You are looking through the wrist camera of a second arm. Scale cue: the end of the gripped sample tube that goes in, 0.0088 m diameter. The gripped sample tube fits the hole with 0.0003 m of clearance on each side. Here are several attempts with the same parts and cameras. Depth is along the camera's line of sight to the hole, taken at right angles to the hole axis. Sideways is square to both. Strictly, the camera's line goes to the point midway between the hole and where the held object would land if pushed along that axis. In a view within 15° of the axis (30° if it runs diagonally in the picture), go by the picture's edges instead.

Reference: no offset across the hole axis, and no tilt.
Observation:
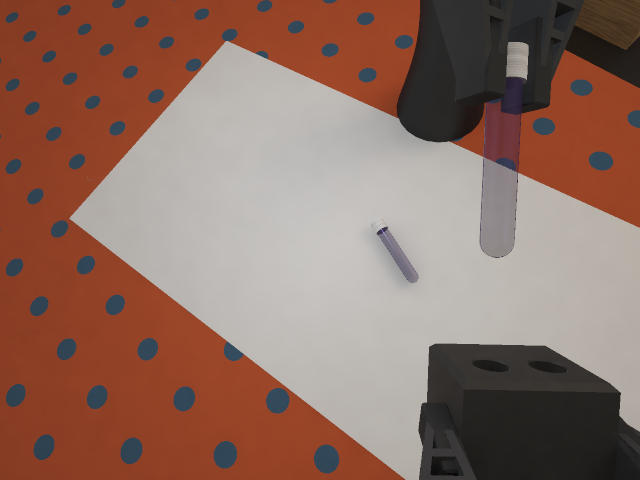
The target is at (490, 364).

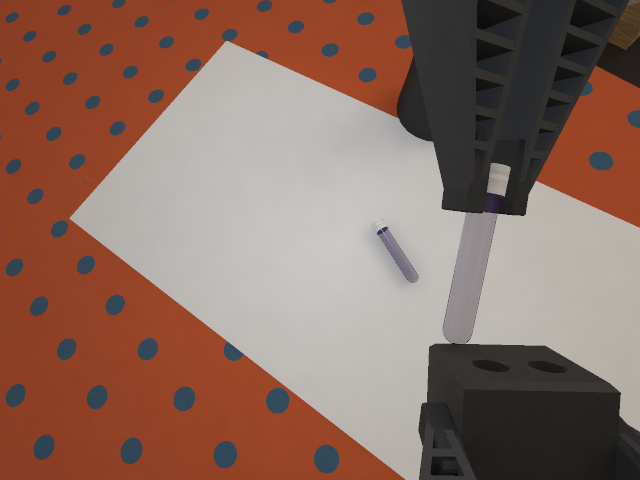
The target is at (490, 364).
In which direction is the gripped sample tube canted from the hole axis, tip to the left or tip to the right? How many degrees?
Left, 8°

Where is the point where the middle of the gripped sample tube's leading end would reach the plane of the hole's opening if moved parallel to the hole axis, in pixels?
(454, 349)

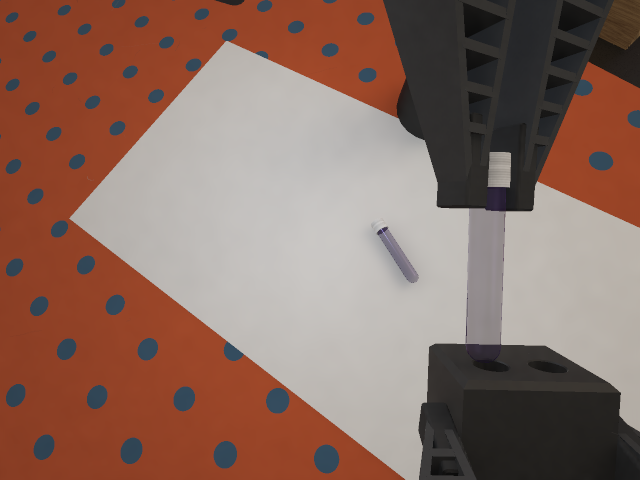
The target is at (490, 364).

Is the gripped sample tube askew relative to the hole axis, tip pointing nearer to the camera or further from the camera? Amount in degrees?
Further, 1°

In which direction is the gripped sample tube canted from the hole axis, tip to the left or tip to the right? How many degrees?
Right, 1°

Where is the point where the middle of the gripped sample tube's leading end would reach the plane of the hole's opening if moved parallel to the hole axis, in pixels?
(482, 369)

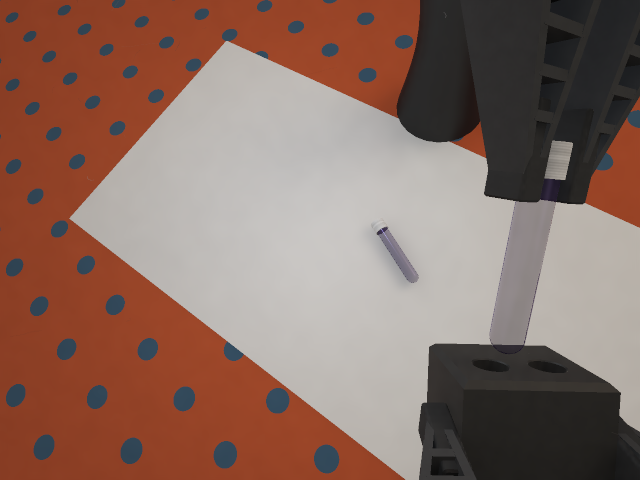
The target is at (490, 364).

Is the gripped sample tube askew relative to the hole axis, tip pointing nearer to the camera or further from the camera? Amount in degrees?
Further, 6°

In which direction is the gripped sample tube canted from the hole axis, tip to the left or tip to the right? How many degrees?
Left, 7°

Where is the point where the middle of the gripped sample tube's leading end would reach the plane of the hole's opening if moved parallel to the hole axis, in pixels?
(503, 369)

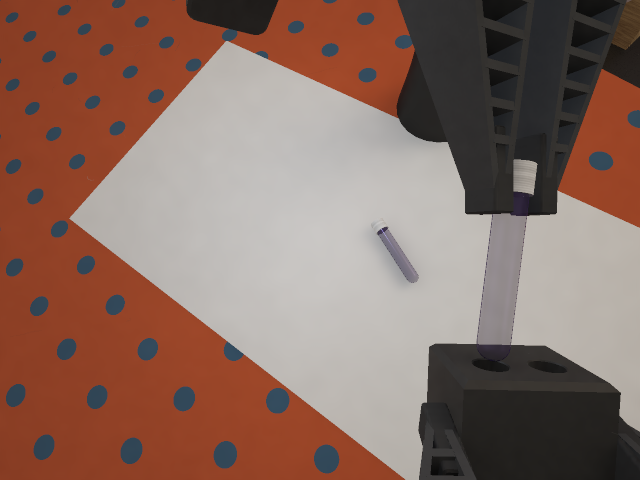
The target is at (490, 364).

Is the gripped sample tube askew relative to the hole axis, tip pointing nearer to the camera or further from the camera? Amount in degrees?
Nearer, 5°

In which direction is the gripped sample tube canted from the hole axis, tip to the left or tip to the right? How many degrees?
Left, 4°

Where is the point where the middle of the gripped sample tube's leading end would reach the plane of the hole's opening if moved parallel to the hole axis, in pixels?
(491, 364)

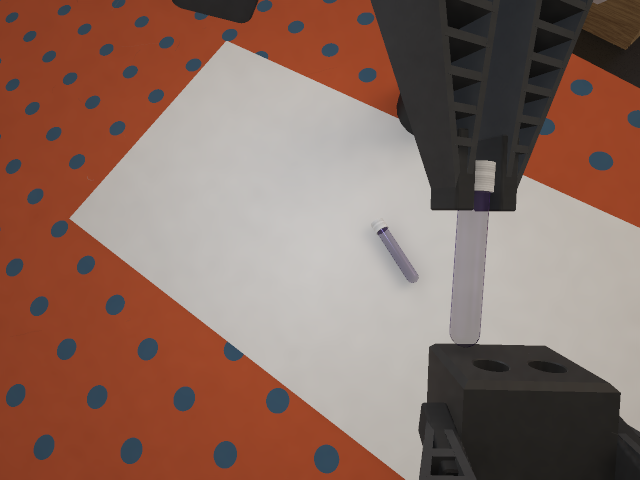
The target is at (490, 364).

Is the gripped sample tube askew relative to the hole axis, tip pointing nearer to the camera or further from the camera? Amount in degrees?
Nearer, 2°

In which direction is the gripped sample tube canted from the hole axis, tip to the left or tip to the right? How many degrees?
Left, 1°

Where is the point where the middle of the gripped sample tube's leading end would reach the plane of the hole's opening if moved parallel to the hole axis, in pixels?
(463, 352)

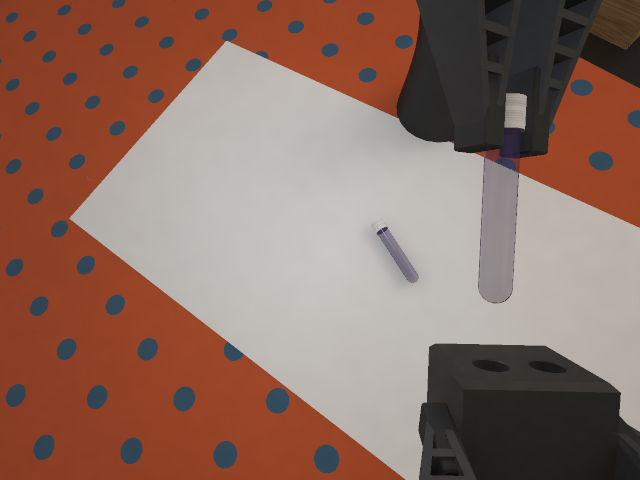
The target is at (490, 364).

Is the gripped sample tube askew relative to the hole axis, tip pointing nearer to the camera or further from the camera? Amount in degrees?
0°

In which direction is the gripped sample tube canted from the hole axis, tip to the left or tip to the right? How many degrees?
0°

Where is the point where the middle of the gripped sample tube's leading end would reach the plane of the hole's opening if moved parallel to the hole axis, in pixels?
(491, 364)

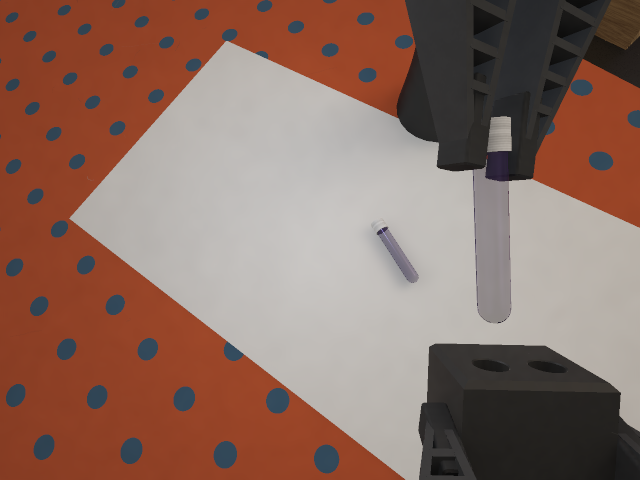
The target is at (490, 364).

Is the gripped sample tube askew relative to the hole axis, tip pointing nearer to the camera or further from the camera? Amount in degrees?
Further, 4°

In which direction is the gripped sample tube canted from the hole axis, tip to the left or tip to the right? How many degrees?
Right, 4°

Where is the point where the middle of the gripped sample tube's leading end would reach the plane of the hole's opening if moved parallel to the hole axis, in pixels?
(492, 363)
